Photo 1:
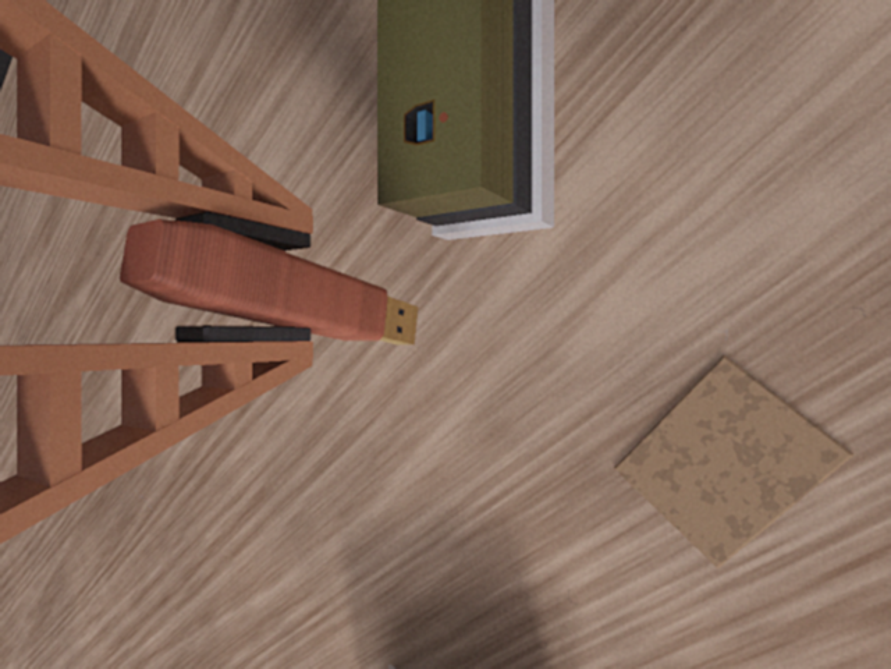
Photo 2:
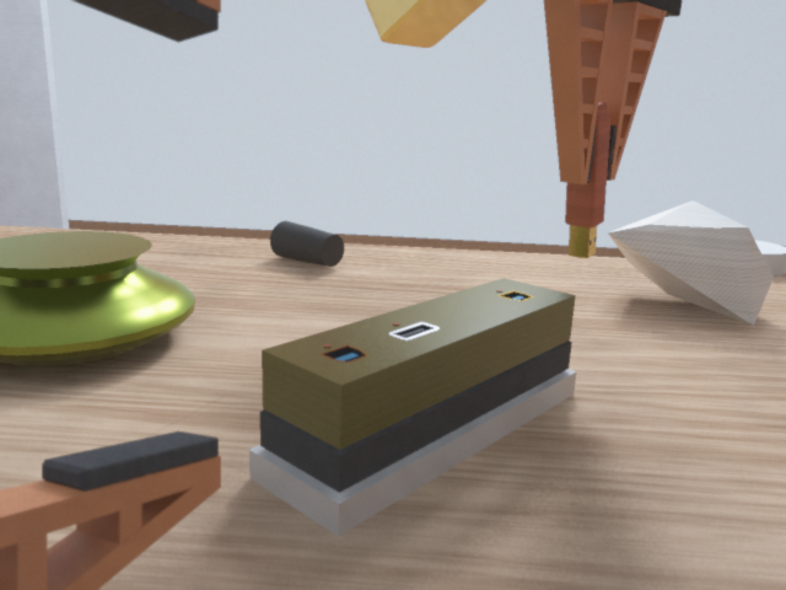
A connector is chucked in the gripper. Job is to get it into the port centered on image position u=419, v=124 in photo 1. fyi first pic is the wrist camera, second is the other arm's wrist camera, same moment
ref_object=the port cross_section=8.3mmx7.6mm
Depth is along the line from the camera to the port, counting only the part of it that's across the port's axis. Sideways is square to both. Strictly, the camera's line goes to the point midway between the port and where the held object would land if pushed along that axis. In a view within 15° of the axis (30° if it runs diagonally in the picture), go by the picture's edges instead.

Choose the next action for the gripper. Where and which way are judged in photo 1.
Tilt the connector's tail end 8 degrees down in the image and 4 degrees towards the camera, pivoting on its tip. Shift the connector 0.042 m up in the image and 0.016 m away from the camera. Then guide it straight in.
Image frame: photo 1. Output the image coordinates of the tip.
[403, 326]
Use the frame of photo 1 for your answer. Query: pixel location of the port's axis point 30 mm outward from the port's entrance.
[318, 64]
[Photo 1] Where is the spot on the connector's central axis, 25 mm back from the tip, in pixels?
[313, 300]
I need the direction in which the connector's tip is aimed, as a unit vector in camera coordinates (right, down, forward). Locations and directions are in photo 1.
[0.54, 0.16, 0.83]
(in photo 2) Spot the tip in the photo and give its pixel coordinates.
[582, 254]
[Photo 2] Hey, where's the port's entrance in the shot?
[516, 296]
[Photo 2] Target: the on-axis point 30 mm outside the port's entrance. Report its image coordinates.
[525, 202]
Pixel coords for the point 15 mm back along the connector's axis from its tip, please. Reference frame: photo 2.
[584, 214]
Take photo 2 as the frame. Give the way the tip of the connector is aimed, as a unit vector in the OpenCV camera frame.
[0.06, 0.92, 0.40]
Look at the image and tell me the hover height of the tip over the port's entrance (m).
0.007
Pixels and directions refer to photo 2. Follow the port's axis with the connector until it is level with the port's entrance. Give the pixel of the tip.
[580, 273]
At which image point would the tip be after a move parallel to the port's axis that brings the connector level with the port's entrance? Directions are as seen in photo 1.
[422, 326]
